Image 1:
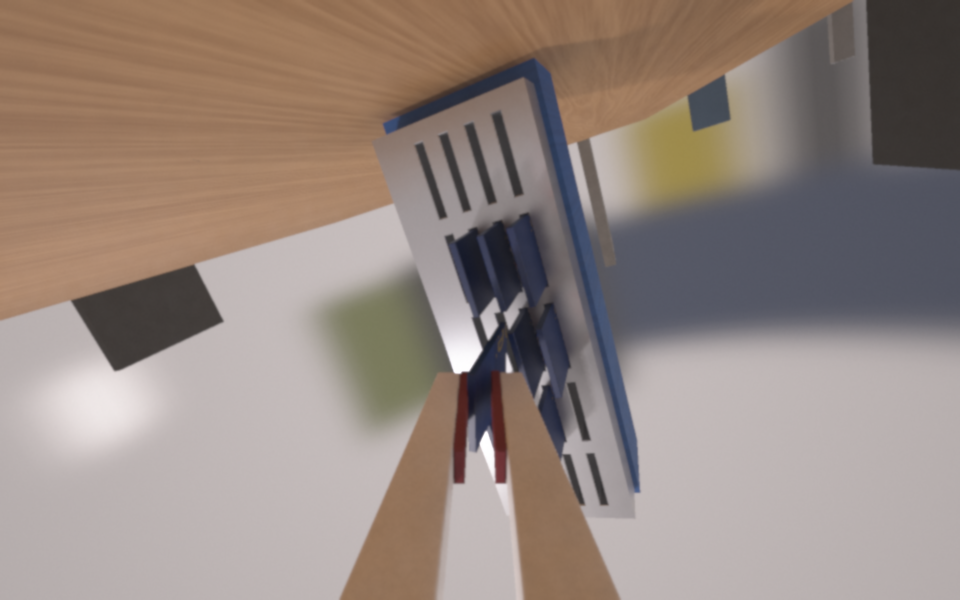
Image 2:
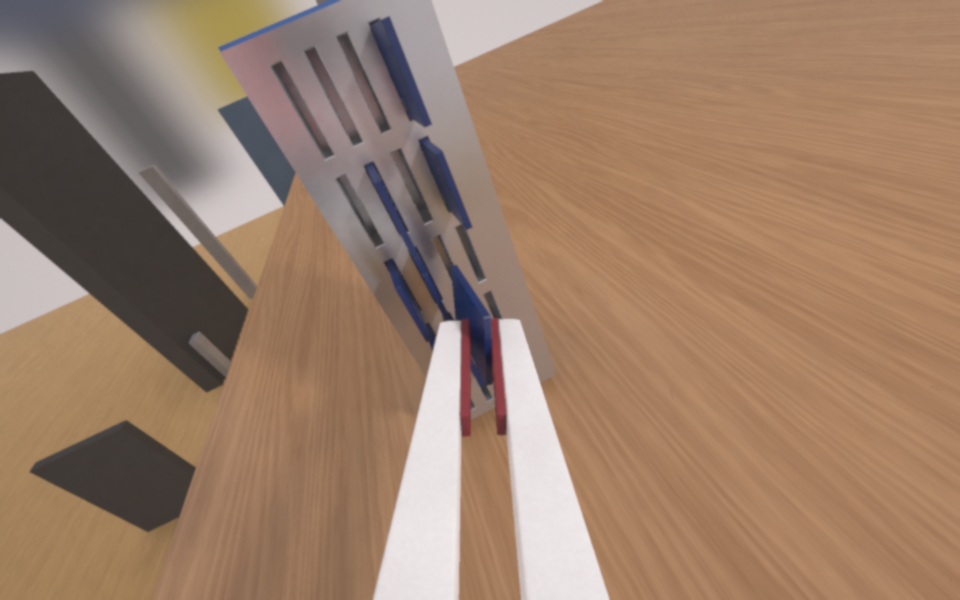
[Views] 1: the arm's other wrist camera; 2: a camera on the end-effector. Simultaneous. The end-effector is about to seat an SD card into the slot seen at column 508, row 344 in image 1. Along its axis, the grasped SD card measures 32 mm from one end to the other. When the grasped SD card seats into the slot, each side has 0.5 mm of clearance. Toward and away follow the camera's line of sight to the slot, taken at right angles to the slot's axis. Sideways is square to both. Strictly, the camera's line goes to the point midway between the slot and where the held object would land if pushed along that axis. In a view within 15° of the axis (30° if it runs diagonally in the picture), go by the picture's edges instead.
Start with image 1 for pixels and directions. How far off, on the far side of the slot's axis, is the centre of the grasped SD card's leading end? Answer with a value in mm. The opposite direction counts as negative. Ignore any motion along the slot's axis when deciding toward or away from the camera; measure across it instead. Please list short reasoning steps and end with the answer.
Image 1: leading end at (503, 355), slot at (508, 344)
Image 2: leading end at (456, 296), slot at (449, 265)
Let g be the gap along the axis, d the offset away from image 1's camera, and s the offset to the right in image 1
s ≈ 0.3 mm
In image 1 it looks 3.9 mm out along the axis: 0.51 g + 0.86 d = 3.9
In image 2 it looks 10.0 mm out along the axis: 0.5 g - 0.58 d - 0.64 s = 10.0
Solving: g = 15.2 mm, d = -4.5 mm
So: -4.5
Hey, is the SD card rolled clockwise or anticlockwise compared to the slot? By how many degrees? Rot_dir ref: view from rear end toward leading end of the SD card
17° clockwise
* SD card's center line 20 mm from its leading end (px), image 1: (485, 389)
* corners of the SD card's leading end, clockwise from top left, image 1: (500, 321), (507, 321), (506, 387), (500, 386)
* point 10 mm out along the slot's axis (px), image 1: (501, 357)
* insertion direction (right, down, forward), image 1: [0.31, -0.35, 0.88]
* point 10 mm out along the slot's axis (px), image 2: (456, 278)
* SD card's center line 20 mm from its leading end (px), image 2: (474, 329)
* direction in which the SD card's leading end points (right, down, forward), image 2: [-0.33, -0.49, 0.81]
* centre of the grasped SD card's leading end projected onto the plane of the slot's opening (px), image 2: (444, 276)
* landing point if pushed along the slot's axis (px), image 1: (514, 335)
